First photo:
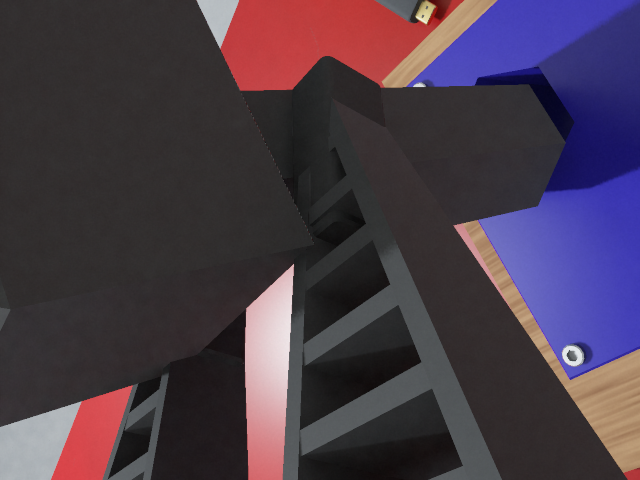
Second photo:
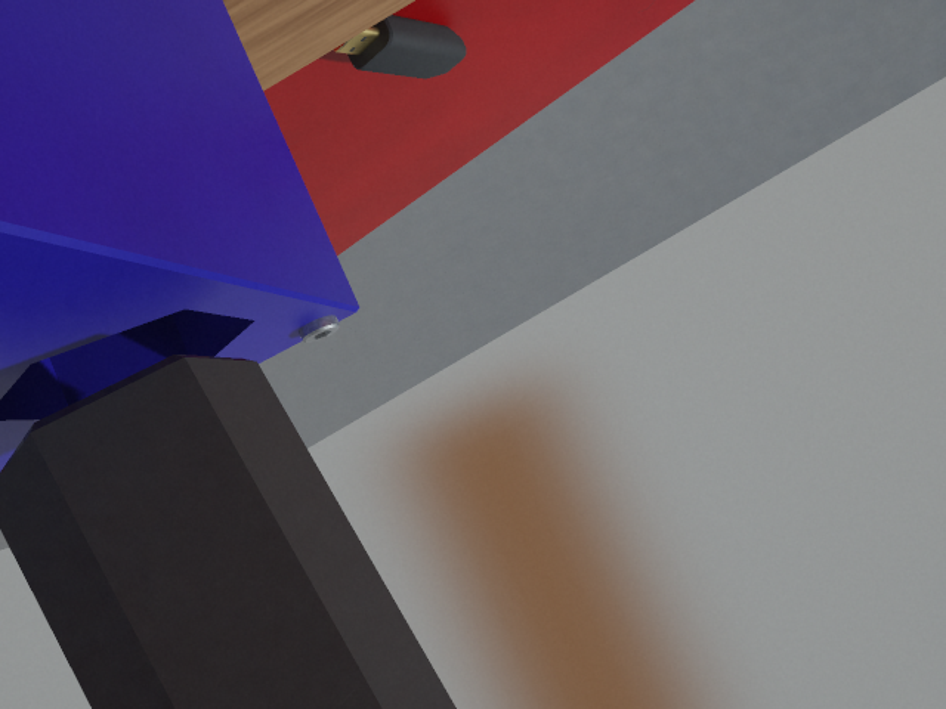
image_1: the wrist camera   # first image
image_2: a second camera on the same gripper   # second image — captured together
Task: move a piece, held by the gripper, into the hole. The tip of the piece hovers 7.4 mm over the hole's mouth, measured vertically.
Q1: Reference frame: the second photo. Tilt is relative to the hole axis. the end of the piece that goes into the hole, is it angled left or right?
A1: left
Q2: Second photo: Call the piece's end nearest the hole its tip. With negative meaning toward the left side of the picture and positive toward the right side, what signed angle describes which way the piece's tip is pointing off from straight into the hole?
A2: -6.2°
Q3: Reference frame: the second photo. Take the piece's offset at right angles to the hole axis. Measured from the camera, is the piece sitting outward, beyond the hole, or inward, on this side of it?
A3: Inward
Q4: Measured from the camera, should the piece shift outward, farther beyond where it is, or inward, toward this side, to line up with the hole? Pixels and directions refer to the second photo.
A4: Outward
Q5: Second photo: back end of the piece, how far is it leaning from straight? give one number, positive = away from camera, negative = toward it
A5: -2.9°
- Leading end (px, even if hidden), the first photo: (506, 148)
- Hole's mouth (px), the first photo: (510, 129)
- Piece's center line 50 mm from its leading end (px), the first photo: (374, 164)
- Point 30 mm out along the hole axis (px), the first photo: (451, 128)
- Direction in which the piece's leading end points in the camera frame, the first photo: [0.75, -0.16, 0.65]
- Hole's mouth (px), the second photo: (124, 368)
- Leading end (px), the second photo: (122, 418)
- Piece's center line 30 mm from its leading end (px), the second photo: (239, 633)
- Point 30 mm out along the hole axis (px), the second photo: (210, 583)
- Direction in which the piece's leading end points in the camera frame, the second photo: [-0.52, -0.84, 0.16]
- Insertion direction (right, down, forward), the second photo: [-0.41, -0.90, 0.15]
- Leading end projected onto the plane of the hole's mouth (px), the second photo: (100, 365)
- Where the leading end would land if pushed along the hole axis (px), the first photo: (519, 148)
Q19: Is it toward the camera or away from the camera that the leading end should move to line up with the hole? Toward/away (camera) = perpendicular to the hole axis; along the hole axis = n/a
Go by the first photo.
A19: Away
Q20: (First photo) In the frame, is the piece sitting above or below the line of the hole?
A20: Below
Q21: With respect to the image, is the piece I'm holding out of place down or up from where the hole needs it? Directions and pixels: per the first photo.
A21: down
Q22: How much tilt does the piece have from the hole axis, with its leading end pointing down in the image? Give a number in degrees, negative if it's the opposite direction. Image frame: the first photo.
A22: -3.4
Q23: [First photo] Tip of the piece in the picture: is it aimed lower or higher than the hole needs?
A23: higher
